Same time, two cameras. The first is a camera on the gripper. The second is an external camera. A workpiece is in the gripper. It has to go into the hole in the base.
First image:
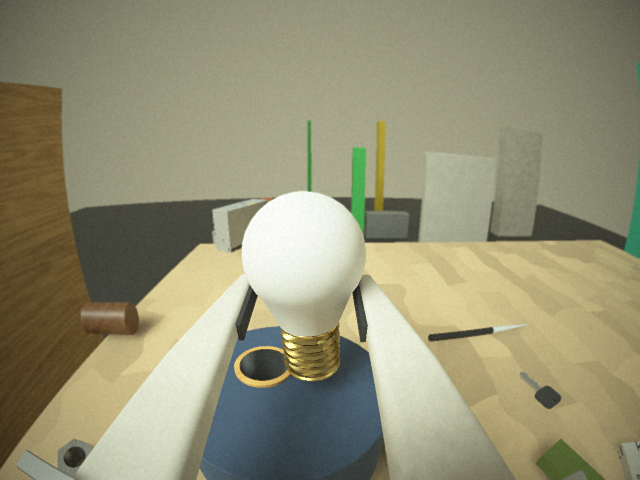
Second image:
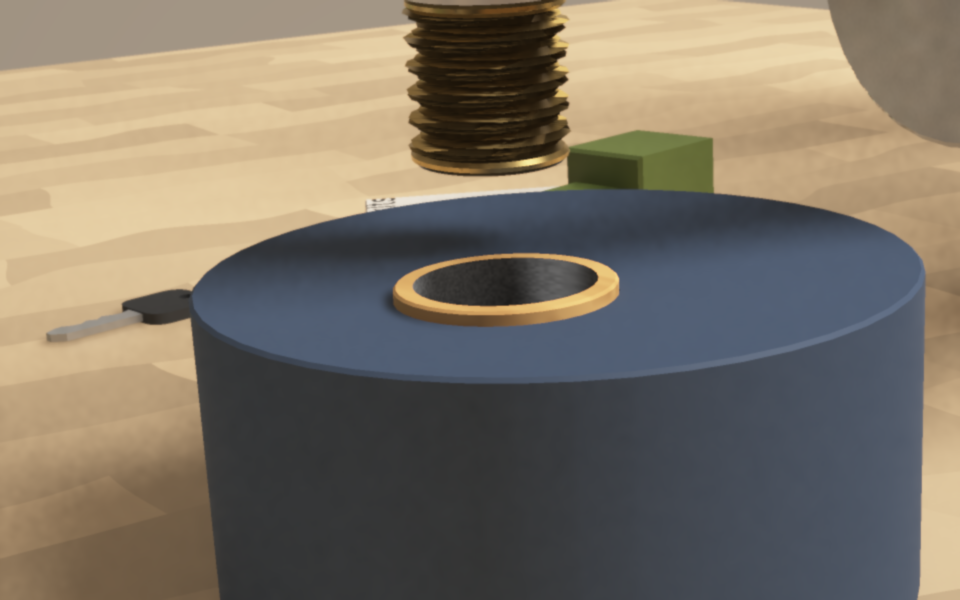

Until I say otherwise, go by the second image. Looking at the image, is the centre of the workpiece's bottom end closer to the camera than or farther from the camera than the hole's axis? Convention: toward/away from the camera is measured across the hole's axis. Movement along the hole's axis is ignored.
farther
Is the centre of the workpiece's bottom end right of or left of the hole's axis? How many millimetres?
1.3 mm left
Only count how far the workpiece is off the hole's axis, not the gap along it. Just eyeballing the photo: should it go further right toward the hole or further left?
It should go further right.
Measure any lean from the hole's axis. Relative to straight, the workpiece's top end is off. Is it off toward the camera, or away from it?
toward
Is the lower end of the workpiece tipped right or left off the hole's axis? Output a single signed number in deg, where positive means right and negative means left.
-1
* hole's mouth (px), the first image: (263, 363)
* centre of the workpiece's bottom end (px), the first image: (312, 364)
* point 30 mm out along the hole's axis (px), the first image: (258, 317)
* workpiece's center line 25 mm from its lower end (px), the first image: (309, 320)
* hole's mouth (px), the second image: (505, 280)
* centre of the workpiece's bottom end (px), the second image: (490, 158)
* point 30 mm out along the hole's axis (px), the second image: (494, 70)
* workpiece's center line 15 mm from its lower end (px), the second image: (487, 64)
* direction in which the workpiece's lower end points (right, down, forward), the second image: [0.03, 0.95, 0.31]
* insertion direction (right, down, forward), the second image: [0.05, 0.96, 0.27]
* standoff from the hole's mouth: 12.2 mm
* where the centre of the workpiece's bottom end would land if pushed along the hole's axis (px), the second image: (494, 233)
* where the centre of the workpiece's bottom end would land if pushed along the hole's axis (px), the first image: (313, 382)
